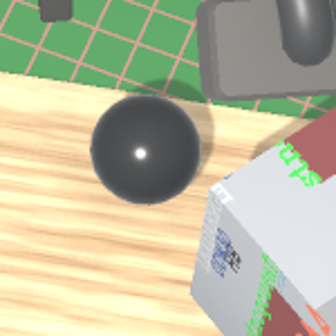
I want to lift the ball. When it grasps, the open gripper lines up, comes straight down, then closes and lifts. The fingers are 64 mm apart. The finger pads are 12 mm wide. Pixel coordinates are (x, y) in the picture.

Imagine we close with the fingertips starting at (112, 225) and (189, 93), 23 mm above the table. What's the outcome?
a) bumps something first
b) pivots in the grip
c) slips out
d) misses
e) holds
e
